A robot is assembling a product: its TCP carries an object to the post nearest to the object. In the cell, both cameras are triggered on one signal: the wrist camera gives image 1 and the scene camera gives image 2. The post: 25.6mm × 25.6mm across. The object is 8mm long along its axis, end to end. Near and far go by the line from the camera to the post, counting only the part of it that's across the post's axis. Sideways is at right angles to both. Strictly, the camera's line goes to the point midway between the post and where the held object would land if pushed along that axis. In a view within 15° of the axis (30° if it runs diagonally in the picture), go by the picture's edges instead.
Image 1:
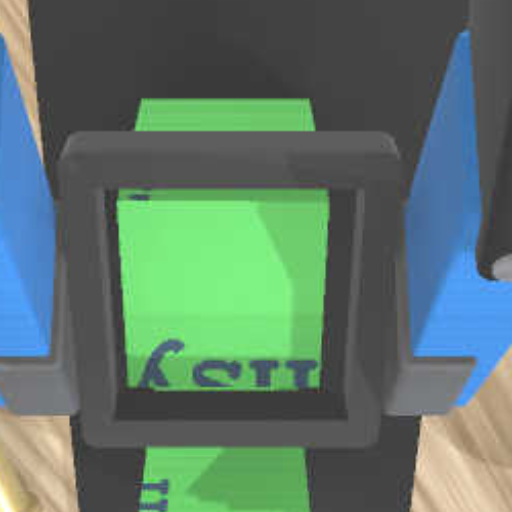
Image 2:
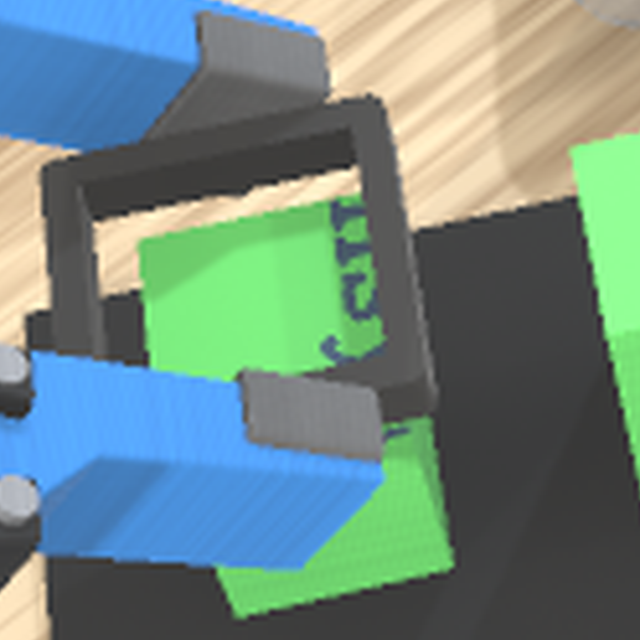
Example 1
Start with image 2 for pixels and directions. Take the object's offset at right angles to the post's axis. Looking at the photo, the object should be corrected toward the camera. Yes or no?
Yes
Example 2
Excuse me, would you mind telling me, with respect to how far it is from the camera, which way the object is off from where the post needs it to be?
Too far from the camera
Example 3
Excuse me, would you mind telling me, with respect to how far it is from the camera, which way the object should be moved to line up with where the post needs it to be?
Nearer the camera
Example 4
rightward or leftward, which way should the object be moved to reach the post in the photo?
rightward
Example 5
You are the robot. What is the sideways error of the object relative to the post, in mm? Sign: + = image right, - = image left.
-1.9 mm
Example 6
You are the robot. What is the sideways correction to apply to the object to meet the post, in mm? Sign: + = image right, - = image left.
+1.9 mm
